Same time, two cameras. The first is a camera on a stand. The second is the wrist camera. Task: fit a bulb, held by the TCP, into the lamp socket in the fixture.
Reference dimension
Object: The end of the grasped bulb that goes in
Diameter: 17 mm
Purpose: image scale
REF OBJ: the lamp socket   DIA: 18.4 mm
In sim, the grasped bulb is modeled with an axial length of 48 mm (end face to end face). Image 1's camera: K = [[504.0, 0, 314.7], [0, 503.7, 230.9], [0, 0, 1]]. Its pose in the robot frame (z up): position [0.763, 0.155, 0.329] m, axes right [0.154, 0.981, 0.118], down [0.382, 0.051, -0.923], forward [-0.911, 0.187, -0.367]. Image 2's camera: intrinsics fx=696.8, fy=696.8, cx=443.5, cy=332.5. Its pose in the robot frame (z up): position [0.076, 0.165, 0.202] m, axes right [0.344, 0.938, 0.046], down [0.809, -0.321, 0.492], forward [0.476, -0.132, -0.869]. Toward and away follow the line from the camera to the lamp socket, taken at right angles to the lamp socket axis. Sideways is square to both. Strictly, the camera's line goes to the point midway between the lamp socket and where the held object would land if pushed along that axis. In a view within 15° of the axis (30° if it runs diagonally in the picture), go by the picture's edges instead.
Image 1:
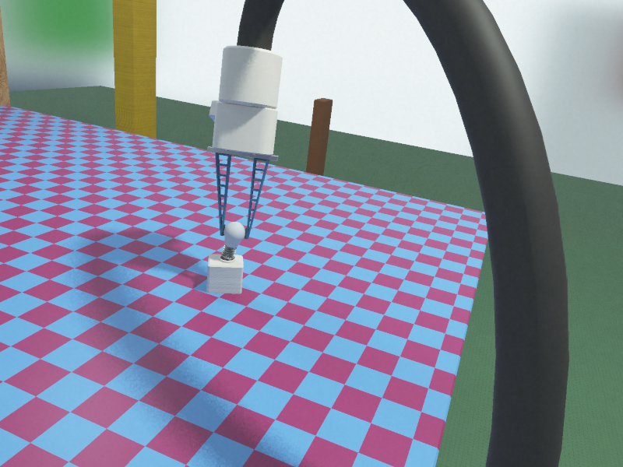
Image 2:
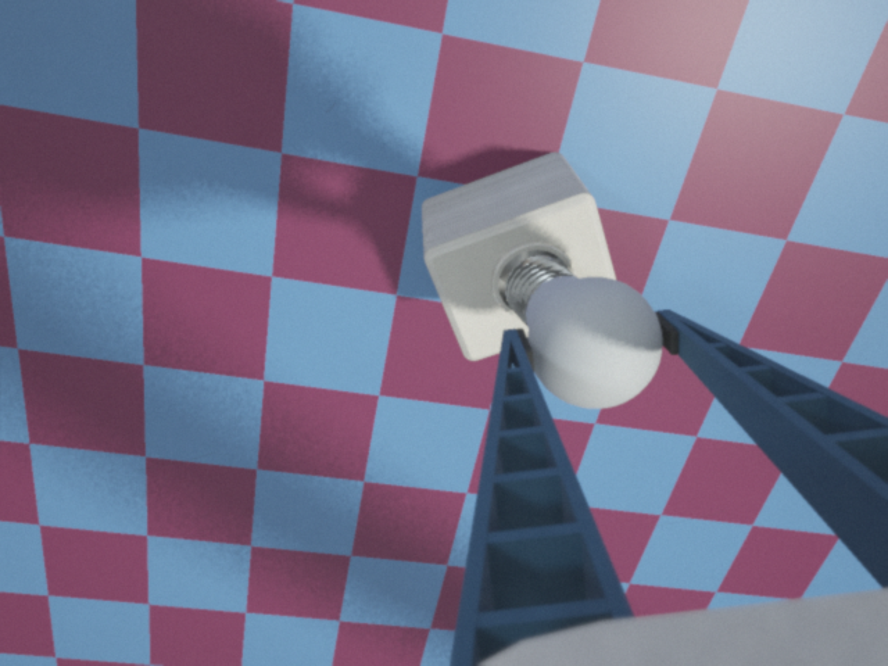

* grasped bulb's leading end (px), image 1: (227, 256)
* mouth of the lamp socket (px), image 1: (227, 257)
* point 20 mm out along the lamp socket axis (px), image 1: (228, 243)
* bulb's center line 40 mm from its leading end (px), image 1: (235, 228)
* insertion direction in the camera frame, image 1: [-0.12, 0.92, 0.37]
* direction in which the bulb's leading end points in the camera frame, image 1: [-0.31, 0.90, 0.30]
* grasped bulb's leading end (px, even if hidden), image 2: (535, 285)
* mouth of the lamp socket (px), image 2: (534, 283)
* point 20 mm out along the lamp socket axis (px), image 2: (548, 320)
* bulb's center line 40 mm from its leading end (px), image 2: (604, 353)
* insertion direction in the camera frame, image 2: [-0.05, -0.49, 0.87]
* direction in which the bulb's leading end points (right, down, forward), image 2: [-0.23, -0.40, 0.89]
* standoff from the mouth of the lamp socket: 1.7 mm
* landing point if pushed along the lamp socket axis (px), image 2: (534, 282)
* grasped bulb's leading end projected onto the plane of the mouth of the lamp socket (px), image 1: (227, 257)

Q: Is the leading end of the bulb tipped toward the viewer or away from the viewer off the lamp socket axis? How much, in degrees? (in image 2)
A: away, 0.7 degrees

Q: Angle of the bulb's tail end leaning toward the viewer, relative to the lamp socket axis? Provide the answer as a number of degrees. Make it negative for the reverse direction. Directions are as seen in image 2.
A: 0.7

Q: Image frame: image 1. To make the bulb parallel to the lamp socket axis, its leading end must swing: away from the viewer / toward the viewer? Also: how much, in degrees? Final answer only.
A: away, 1.3 degrees
